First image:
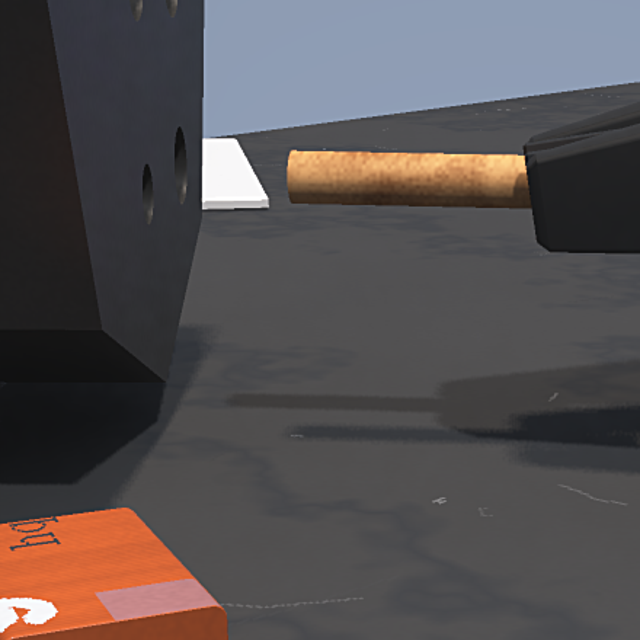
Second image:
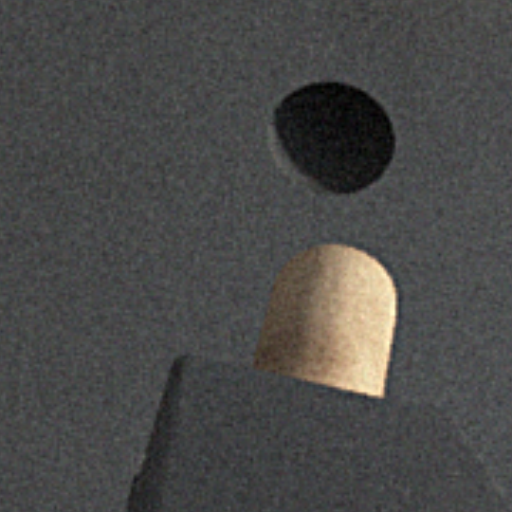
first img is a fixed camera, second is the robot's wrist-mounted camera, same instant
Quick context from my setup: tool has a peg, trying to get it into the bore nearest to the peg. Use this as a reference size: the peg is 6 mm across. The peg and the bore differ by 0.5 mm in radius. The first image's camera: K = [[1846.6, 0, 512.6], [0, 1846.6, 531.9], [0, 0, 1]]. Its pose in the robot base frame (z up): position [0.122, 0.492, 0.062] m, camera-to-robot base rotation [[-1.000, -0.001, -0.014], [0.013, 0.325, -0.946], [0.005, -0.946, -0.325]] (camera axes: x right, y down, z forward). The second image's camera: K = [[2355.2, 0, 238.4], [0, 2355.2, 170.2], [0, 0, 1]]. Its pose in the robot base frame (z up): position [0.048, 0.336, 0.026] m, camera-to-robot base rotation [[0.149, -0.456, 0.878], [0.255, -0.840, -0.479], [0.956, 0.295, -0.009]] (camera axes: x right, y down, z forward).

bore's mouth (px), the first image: (147, 194)
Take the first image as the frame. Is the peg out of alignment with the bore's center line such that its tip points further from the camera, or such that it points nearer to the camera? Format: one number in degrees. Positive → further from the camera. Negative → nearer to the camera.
5
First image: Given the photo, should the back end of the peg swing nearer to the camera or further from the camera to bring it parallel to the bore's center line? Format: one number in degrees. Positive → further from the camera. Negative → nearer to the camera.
5
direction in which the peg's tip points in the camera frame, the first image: [-1.00, -0.03, 0.07]
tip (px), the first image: (292, 177)
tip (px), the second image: (333, 301)
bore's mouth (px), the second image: (331, 139)
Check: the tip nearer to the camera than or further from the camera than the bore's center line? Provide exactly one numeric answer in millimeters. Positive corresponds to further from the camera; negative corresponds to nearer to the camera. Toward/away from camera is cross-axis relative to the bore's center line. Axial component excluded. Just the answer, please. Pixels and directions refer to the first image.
-0.6
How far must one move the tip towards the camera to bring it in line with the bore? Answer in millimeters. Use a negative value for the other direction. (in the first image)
-0.6
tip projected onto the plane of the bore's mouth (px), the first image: (146, 176)
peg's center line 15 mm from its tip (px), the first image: (422, 179)
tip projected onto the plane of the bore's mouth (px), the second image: (368, 145)
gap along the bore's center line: 16.7 mm
